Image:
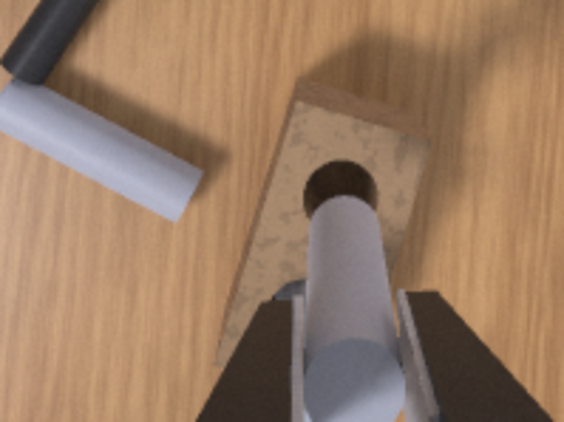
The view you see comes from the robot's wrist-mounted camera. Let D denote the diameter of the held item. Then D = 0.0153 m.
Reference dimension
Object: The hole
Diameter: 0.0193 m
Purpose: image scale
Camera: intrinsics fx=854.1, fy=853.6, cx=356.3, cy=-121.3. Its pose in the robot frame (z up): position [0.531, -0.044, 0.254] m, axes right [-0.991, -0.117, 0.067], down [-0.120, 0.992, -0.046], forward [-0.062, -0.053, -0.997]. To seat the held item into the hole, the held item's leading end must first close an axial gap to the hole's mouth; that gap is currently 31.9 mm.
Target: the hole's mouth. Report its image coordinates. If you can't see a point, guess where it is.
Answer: [340, 198]

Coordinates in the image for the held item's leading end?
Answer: [344, 229]

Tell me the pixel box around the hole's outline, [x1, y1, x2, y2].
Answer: [302, 159, 378, 236]

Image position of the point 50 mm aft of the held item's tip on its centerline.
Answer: [351, 357]

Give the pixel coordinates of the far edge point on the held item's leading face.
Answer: [348, 261]

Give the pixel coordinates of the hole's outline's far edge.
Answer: [346, 236]

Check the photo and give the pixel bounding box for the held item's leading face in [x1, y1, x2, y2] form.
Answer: [312, 198, 375, 261]

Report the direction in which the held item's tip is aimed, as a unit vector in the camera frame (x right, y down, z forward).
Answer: [-0.04, 0.01, 1.00]

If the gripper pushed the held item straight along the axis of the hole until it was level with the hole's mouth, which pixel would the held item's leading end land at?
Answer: [337, 184]

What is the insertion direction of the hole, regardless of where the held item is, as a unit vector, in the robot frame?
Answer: [0.00, 0.00, -1.00]

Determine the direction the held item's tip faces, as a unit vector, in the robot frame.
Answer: [-0.02, -0.04, -1.00]

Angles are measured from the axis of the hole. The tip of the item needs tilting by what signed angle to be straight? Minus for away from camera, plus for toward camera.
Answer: -2°

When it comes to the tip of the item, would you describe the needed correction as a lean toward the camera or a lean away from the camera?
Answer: Away

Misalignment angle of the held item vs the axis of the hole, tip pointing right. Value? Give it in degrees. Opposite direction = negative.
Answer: +2

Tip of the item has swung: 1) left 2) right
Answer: 2

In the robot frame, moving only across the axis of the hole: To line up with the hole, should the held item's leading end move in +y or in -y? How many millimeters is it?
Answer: +y, 3.4 mm

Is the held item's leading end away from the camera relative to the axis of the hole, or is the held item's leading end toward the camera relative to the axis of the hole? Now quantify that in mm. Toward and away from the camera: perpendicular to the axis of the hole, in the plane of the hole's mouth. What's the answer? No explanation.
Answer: Toward, 3.6 mm

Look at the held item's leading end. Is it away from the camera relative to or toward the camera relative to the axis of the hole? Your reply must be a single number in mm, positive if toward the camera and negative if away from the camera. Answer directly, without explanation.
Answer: +3.6
